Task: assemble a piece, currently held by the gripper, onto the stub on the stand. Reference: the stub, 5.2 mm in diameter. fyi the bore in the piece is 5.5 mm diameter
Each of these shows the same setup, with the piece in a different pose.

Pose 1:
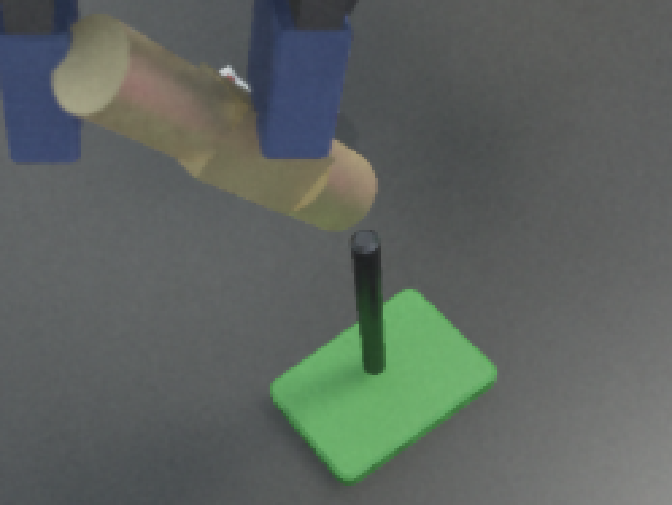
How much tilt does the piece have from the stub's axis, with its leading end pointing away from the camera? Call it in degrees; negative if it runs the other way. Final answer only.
22.3
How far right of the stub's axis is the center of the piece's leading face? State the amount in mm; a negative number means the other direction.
-3.4

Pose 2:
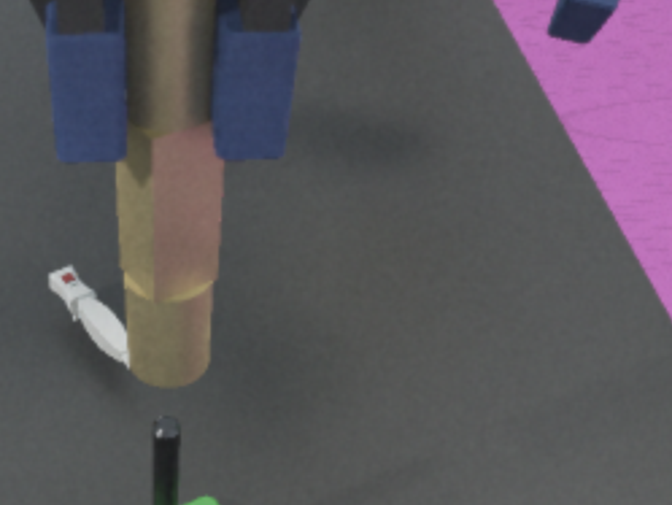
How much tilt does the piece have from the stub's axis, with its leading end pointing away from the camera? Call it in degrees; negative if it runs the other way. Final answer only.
-1.9
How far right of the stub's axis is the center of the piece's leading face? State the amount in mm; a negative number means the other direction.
0.1

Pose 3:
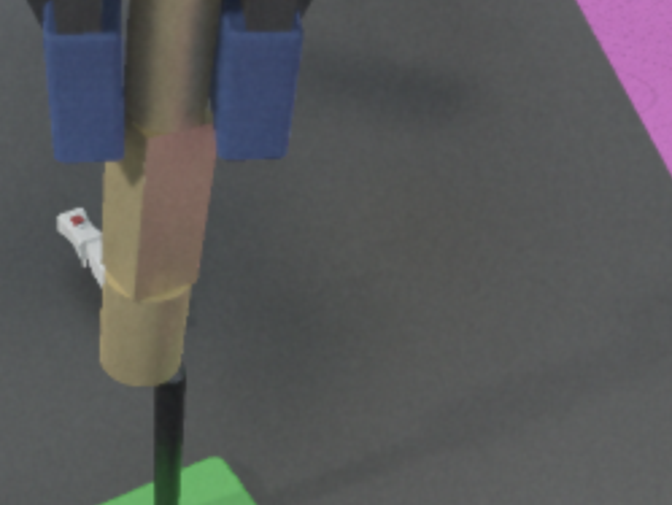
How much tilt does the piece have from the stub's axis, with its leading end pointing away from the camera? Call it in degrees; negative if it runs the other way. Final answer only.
-3.1
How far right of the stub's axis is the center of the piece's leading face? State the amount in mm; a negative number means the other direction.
-5.0

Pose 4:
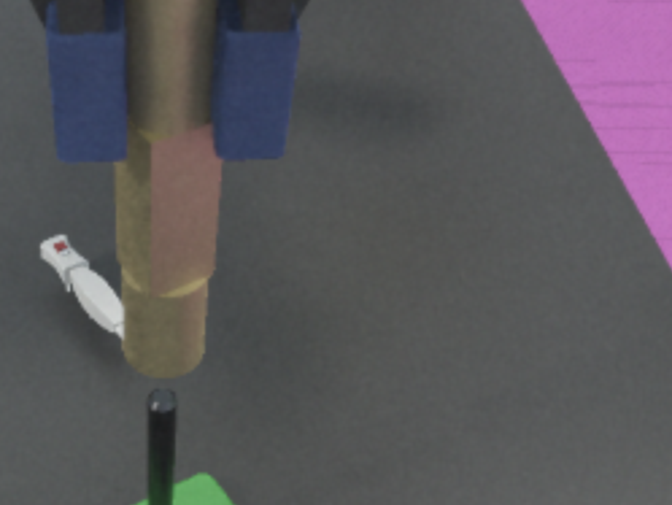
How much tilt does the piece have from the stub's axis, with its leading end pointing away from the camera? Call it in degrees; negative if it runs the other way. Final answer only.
0.0
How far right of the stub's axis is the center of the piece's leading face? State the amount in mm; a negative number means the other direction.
0.0

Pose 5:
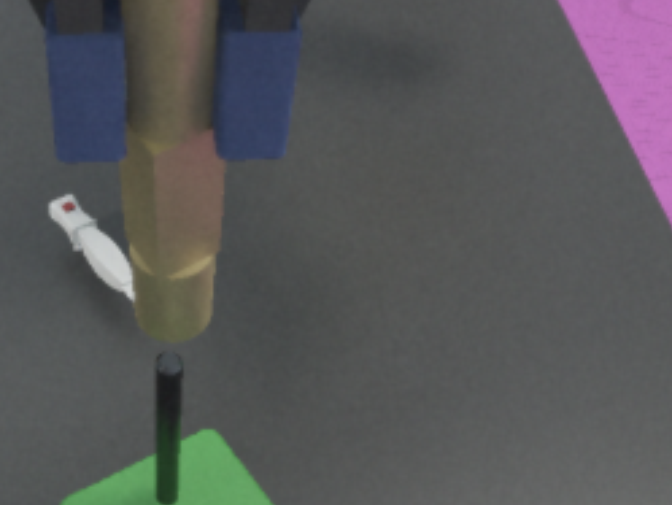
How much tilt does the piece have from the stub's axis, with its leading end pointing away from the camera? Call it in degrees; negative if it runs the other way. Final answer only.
7.9
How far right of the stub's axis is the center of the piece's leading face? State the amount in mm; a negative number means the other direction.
0.6

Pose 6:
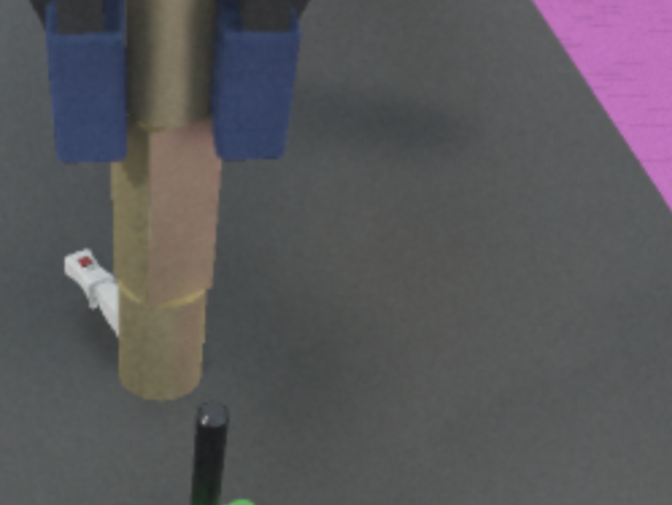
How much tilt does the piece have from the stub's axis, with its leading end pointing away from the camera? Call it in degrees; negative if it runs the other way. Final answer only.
-5.6
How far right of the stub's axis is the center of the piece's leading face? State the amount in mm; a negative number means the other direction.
-8.7

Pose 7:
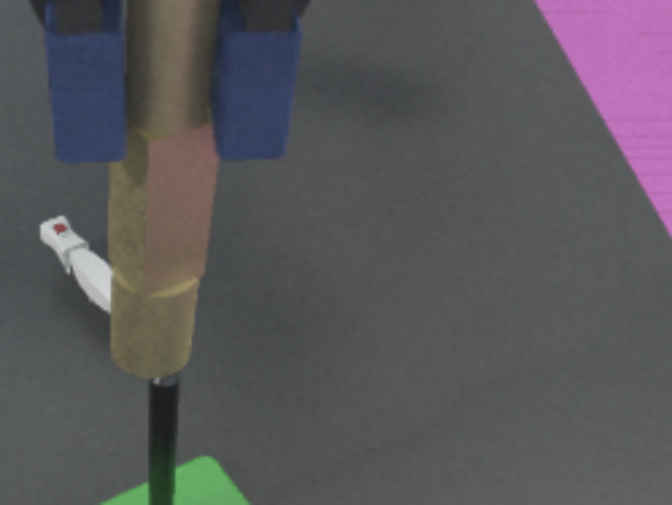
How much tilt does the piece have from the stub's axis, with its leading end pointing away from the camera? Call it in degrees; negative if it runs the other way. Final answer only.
0.0
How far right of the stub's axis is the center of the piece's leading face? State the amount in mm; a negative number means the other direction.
-2.4

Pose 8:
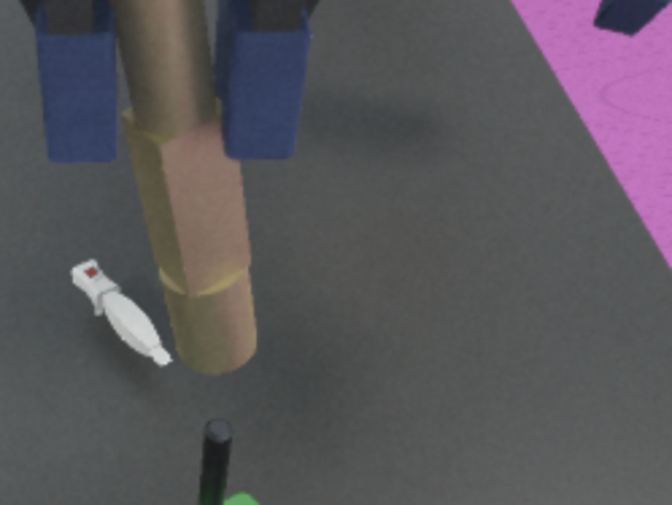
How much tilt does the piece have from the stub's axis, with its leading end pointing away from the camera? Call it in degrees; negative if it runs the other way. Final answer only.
1.8
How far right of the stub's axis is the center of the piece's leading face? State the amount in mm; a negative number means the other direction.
-1.6
